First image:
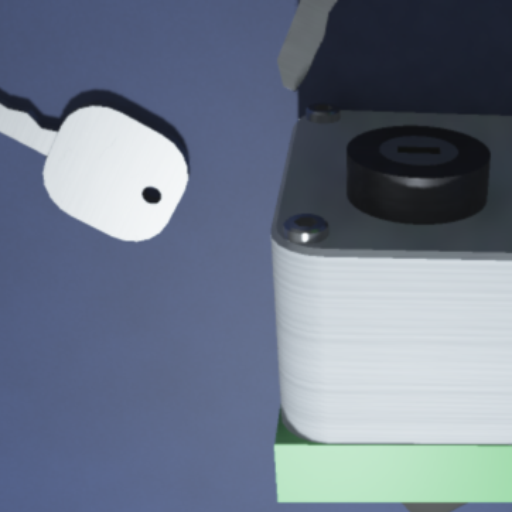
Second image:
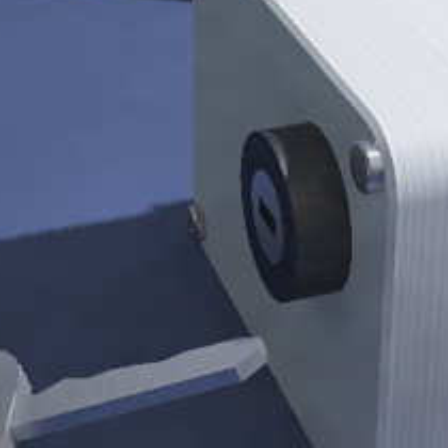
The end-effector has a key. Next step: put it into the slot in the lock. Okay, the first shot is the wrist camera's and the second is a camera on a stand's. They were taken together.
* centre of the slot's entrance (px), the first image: (418, 150)
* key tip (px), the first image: (289, 88)
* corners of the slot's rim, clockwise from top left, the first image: (397, 146), (440, 147), (440, 154), (397, 153)
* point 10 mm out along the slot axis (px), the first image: (421, 86)
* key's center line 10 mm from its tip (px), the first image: (313, 27)
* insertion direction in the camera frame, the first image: [-0.06, 0.82, 0.57]
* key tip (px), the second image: (263, 349)
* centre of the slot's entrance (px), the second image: (267, 216)
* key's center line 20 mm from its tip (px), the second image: (110, 390)
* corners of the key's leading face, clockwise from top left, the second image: (260, 336), (267, 350), (266, 362), (259, 347)
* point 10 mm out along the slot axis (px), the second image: (194, 230)
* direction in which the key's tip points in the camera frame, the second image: [0.94, -0.30, -0.16]
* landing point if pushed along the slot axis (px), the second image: (321, 336)
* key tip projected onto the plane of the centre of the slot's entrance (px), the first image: (291, 135)
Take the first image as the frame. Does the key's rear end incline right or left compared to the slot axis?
right
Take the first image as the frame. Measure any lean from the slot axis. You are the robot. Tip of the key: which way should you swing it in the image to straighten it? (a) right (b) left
a
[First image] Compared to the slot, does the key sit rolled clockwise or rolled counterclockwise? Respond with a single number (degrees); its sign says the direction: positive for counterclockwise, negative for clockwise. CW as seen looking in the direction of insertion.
-1
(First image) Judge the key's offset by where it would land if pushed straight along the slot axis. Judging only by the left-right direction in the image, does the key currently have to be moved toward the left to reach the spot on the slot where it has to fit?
No
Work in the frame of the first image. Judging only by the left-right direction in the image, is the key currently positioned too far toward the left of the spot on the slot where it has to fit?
Yes
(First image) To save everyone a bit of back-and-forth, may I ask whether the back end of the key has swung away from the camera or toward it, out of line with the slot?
Away
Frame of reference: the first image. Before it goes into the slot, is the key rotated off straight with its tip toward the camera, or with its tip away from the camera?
It's rotated with its tip toward the camera.
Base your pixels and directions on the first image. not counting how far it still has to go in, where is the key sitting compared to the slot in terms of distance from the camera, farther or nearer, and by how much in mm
farther, 5.4 mm
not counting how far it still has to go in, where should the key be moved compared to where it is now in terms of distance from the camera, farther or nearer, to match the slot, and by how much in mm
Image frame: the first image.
nearer, 5.4 mm
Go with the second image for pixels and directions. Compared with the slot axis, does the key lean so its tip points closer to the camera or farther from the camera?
closer
